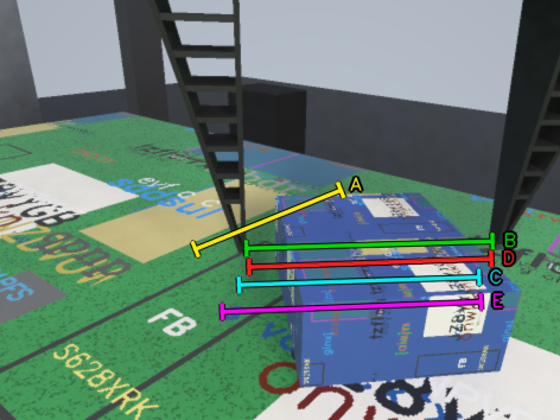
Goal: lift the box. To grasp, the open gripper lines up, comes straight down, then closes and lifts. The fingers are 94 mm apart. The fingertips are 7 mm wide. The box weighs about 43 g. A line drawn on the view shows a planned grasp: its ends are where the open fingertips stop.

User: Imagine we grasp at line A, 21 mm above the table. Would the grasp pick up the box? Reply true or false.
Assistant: false
